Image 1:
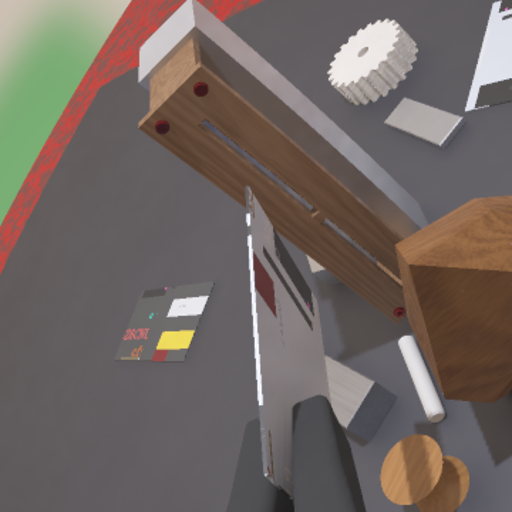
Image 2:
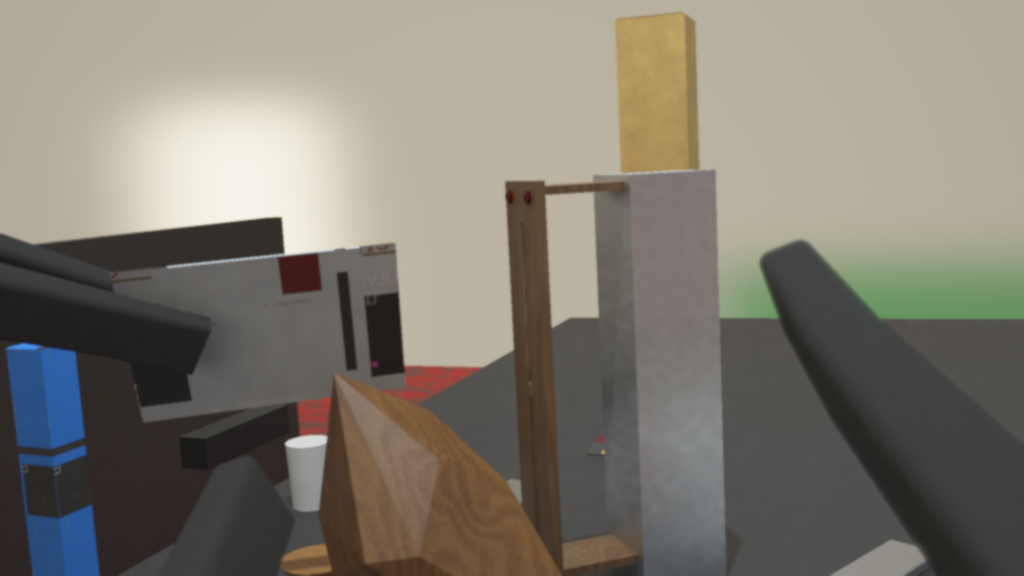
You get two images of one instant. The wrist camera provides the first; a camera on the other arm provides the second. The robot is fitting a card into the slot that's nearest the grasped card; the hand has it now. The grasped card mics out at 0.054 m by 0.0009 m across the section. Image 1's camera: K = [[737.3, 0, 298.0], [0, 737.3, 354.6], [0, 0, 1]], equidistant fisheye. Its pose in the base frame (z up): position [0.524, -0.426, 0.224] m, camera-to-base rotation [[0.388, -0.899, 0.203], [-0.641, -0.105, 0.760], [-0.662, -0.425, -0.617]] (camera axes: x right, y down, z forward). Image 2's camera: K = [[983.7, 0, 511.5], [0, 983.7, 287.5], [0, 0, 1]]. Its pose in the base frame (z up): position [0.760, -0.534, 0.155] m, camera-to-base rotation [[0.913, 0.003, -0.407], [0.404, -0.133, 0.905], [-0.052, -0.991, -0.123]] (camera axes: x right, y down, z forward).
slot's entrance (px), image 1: (262, 170)
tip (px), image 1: (284, 247)
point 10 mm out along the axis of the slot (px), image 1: (265, 186)
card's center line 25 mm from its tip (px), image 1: (291, 313)
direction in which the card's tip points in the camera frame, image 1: [-0.09, -0.80, 0.59]
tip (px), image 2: (401, 317)
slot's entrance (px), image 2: (525, 304)
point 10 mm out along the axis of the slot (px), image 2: (498, 307)
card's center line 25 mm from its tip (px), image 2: (324, 326)
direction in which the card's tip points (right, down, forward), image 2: [0.97, -0.11, 0.20]
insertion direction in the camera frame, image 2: [0.94, -0.09, 0.33]
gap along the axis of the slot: 44.5 mm
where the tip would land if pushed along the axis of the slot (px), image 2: (526, 304)
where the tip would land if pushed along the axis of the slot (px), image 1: (264, 167)
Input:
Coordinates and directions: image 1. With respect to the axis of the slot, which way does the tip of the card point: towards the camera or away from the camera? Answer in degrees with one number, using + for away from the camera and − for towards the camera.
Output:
-6
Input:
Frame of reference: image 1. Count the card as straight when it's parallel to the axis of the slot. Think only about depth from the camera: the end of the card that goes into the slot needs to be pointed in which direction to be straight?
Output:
Away from the camera
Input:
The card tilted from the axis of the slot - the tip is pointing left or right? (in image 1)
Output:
right
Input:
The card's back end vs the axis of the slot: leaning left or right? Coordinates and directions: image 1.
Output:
left
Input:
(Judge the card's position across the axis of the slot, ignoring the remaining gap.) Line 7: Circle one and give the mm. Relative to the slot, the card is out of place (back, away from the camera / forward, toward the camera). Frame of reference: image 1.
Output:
Forward, toward the camera, 0.7 mm
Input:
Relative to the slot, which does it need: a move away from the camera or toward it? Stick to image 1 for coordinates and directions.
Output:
away
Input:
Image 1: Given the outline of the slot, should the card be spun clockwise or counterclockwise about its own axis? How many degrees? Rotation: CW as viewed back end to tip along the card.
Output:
20° counterclockwise
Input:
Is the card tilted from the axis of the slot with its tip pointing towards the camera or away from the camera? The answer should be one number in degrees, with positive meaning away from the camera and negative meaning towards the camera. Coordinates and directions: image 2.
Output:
-8
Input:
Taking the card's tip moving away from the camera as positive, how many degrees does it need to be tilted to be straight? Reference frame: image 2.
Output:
8°
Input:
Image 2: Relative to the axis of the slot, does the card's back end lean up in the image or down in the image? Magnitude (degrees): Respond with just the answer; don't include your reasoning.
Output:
1° down
